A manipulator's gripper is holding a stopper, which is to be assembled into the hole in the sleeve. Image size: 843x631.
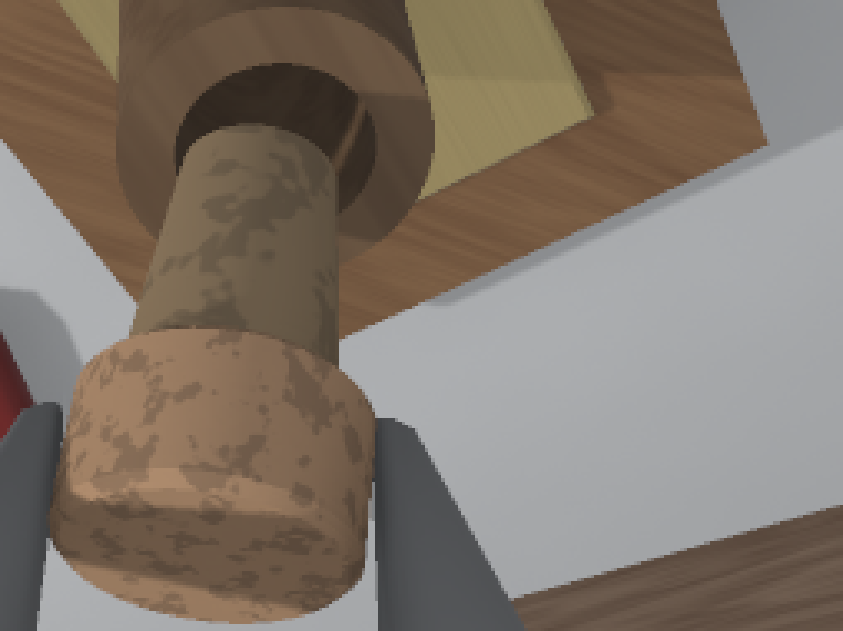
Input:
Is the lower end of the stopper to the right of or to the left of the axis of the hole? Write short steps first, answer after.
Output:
Tip at (258,180), hole at (275,154)
Gap along the axis ≈ 3.6 mm
Pushed straight in, it lands at (256,156)
Its miss has a component of 19.2 px left
Scale that way ≈ 11.28 px/mm
Offset = 19.2 / 11.28 = 1.7 mm
=> left

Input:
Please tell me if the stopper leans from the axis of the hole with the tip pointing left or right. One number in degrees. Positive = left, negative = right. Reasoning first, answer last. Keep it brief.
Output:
Tip at (258,180)
30 mm back along its center line: (215,477)
If it were straight, that would be at (282,419)
The difference has a component of 75.2 px left
At about 13.41 px/mm, that's 75.2 / 13.41 = 5.6 mm
Its rear end leans asin(5.6 / 30) = 11° that way, so its tip points right
=> -11

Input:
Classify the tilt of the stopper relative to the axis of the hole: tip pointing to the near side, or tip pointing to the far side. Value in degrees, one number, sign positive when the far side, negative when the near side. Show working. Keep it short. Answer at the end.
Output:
Tip at (258,180)
30 mm back along its center line: (215,477)
If it were straight, that would be at (282,419)
The difference has a component of 63.0 px to the far side
At about 9.44 px/mm, that's 63.0 / 9.44 = 6.7 mm
Its rear end leans asin(6.7 / 30) = 13° that way, so its tip points to the near side
=> -13
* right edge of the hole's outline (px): (376,142)
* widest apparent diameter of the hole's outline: 203 px
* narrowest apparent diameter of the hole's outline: 171 px
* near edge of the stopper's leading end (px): (248,124)
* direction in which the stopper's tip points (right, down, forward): [0.14, -0.86, 0.49]
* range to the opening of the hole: 12.9 cm
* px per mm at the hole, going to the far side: 9.6
